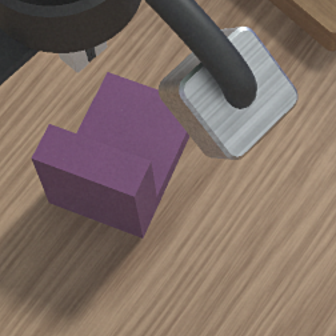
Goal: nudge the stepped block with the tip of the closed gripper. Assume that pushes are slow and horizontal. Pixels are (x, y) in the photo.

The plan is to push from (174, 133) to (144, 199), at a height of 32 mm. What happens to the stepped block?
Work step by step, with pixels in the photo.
In the photo, it goes mostly down.
The center of mass is at (111, 165). Projected to the push's height, it's at (109, 157).
The push's line passes right of the center of mass.
Pushing down, right of the center of mass, turns it clockwise.
Answer: It slides, and turns clockwise by about 35° (seen from above).
